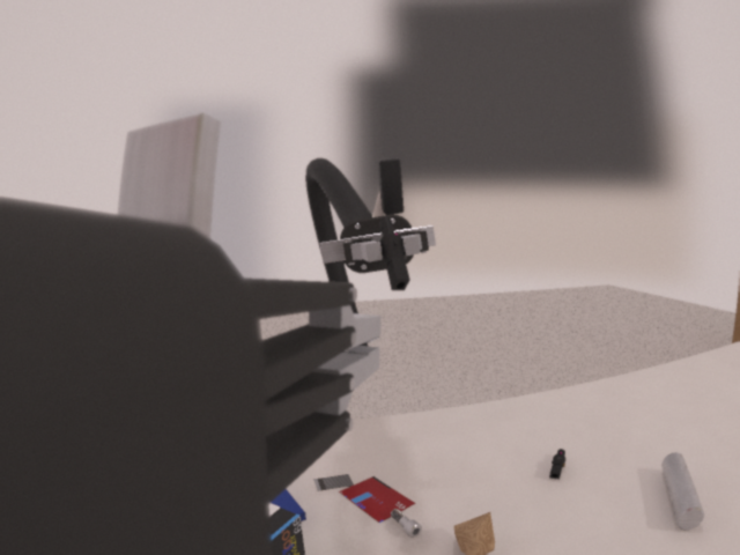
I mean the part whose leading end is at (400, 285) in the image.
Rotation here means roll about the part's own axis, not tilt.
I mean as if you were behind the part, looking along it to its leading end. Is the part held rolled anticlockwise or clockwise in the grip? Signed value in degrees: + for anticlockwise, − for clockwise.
+17.5
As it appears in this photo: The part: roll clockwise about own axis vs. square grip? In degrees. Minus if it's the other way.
+17.5
